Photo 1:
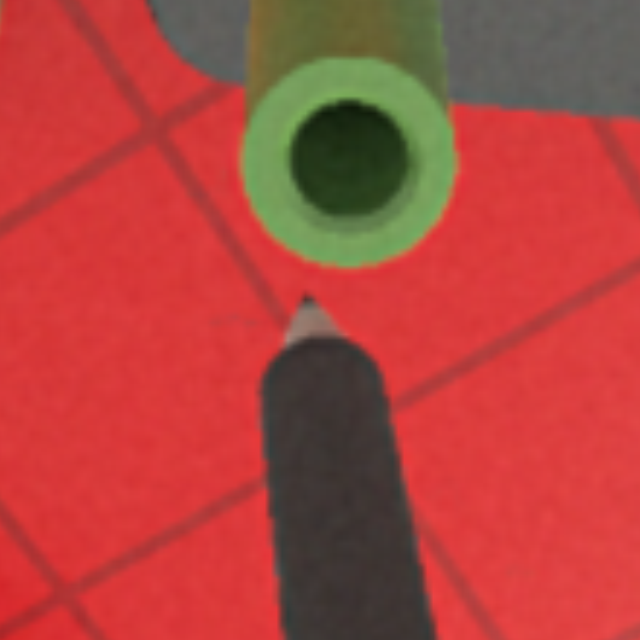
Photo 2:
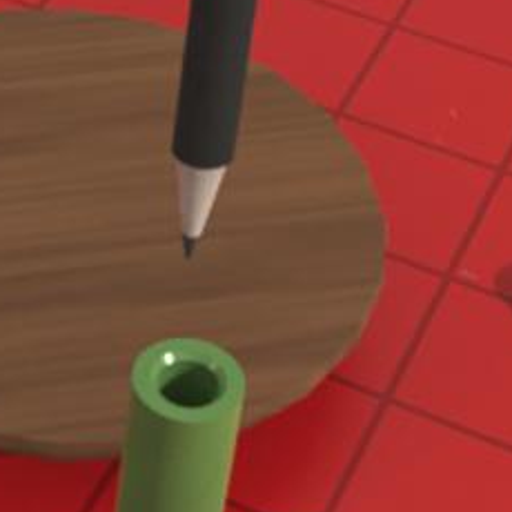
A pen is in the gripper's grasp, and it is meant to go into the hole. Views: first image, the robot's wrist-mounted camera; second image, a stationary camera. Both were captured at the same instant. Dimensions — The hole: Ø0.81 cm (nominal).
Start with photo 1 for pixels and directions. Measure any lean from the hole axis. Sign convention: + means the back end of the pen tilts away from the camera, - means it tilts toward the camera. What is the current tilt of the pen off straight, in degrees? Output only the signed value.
-4

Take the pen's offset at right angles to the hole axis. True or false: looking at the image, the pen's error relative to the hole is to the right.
False

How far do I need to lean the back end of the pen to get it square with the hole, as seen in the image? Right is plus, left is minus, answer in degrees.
-3°

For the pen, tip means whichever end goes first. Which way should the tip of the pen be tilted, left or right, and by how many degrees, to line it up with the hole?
Right, 3 degrees
